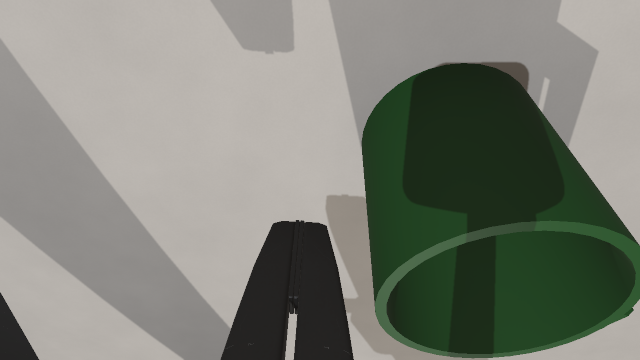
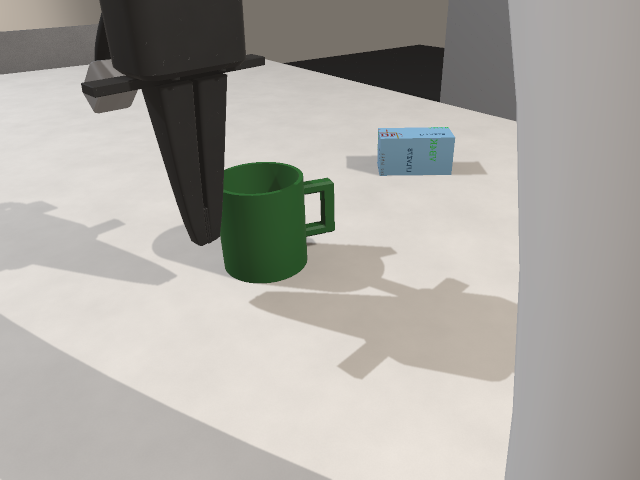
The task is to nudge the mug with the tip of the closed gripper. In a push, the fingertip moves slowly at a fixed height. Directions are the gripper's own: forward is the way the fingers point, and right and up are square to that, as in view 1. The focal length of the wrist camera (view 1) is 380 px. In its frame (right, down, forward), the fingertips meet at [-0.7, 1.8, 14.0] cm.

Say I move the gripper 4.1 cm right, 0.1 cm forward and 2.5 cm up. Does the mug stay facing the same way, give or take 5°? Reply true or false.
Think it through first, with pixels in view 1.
The push goes from [300, 229] to [425, 185].
In view 1, it goes mostly right.
The center of mass is at [475, 200]. Projected to the push's height, it's at [487, 230].
The push's line passes above the center of mass.
Pushing right, above the center of mass, turns it clockwise.
Answer: false
